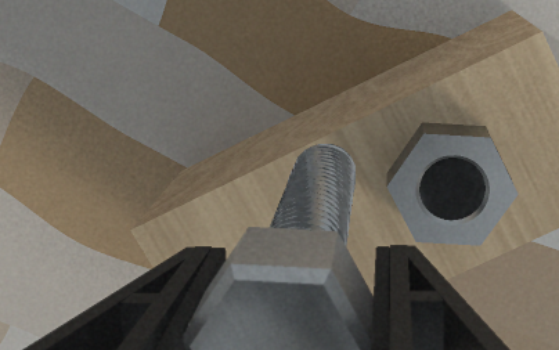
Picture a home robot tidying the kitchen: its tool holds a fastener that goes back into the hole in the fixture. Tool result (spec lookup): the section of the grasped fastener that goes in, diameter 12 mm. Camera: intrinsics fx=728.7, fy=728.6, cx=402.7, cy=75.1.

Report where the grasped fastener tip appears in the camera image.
(325, 172)

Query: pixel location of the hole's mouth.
(452, 190)

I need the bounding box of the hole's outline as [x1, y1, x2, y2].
[419, 159, 485, 221]

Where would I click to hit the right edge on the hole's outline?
(485, 190)

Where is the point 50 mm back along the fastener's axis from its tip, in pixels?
(287, 310)

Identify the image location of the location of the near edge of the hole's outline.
(453, 158)

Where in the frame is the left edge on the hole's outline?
(419, 190)

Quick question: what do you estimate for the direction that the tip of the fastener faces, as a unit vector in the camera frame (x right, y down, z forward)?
[-0.01, -0.20, 0.98]

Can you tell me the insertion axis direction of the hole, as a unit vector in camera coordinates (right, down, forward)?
[-0.01, -0.20, 0.98]

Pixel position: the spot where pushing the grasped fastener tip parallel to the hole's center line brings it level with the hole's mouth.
(326, 169)

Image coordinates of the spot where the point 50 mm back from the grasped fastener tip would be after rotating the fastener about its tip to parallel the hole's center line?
(287, 310)

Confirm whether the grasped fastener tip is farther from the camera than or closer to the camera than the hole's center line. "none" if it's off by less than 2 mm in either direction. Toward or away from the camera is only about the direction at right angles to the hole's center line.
Closer

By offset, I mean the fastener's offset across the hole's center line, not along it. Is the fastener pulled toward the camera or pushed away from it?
pulled

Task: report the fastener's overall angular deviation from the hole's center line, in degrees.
0 degrees
